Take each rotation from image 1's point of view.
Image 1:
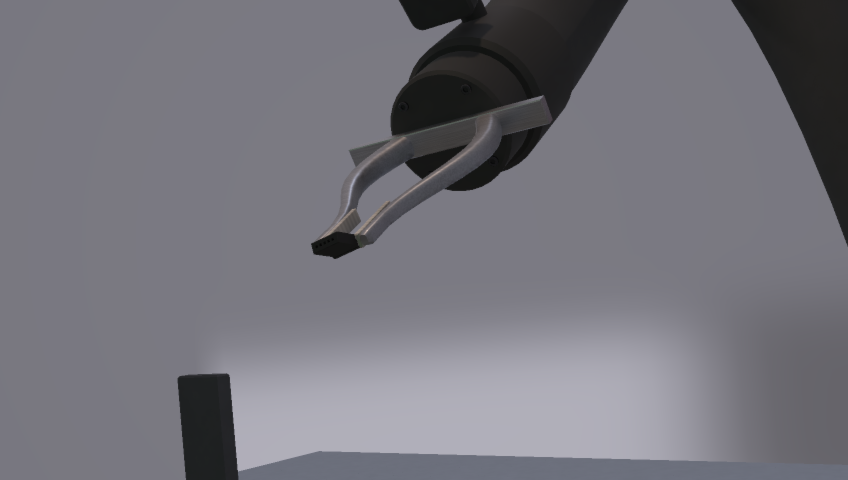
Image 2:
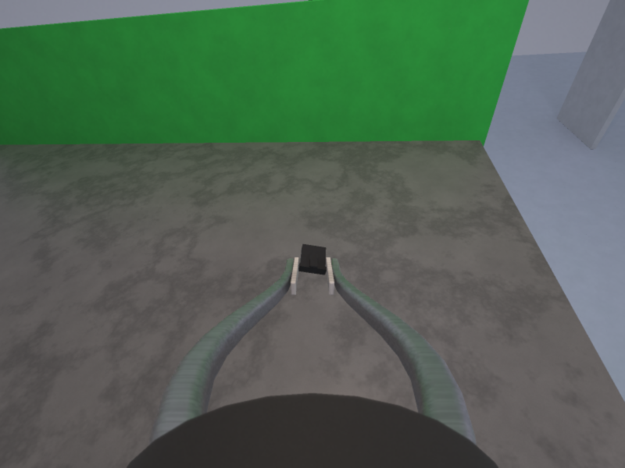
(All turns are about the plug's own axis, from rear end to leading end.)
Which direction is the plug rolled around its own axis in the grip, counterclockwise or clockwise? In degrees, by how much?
Counterclockwise, 10.4°
